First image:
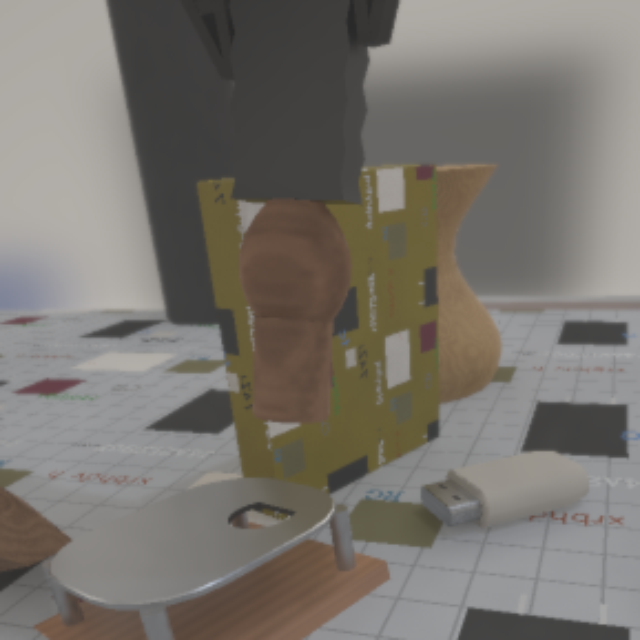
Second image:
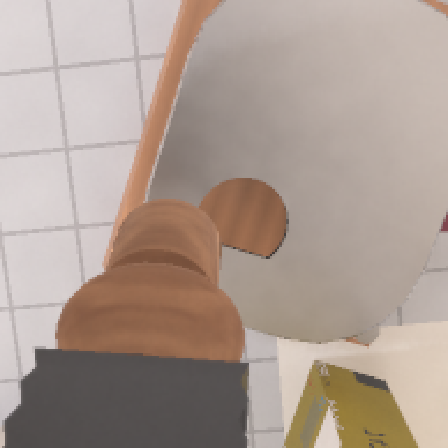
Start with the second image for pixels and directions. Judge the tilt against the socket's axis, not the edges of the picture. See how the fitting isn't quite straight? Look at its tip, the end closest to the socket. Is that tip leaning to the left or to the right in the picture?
Right
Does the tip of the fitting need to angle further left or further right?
Further left
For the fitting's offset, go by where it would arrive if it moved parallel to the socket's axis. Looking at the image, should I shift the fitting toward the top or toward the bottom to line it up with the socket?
Shift it toward the bottom of the image.
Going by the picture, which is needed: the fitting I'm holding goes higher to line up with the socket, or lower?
lower
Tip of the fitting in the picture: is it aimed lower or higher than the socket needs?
higher
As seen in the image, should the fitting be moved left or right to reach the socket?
Right
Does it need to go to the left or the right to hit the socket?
right
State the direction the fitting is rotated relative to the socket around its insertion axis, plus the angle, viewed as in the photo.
counterclockwise, 15.3°
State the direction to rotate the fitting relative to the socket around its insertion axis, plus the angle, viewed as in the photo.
clockwise, 15.3°
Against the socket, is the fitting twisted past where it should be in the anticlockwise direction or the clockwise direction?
anticlockwise
